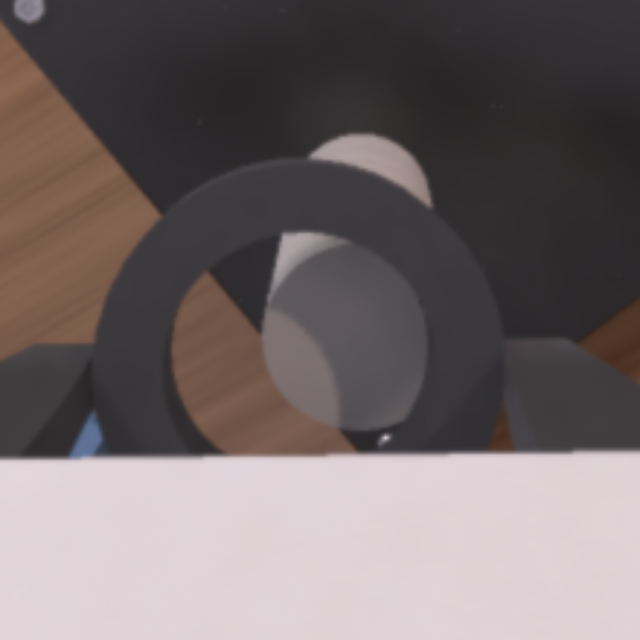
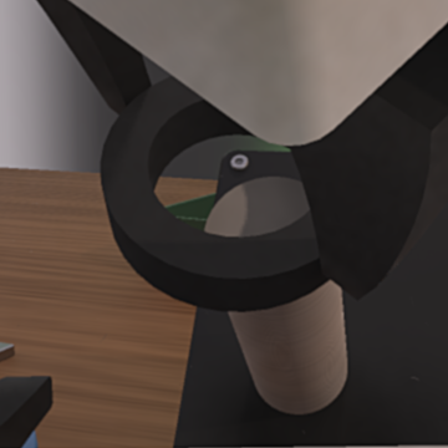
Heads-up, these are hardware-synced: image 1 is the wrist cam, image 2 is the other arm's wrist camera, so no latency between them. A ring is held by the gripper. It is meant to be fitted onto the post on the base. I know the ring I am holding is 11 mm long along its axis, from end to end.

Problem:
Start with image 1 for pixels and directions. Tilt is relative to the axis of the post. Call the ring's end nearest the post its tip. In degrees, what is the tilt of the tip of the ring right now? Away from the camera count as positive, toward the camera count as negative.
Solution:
+9°

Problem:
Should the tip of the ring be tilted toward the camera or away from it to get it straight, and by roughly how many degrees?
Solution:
Toward the camera, 9°

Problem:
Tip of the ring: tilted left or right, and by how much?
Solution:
Left by 2°

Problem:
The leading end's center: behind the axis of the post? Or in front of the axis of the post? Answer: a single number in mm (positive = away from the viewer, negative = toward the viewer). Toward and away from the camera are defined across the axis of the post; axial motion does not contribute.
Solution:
0.5
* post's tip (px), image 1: [360, 337]
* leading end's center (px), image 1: [300, 349]
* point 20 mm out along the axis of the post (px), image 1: [360, 406]
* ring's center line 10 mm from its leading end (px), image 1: [301, 368]
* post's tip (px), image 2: [269, 232]
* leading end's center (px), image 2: [239, 200]
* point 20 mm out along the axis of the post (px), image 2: [255, 166]
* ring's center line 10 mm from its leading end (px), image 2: [239, 163]
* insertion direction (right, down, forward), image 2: [0.04, 0.50, 0.87]
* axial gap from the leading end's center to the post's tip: 3.4 mm
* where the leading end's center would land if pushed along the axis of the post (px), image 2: [241, 210]
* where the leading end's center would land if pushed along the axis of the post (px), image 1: [302, 338]
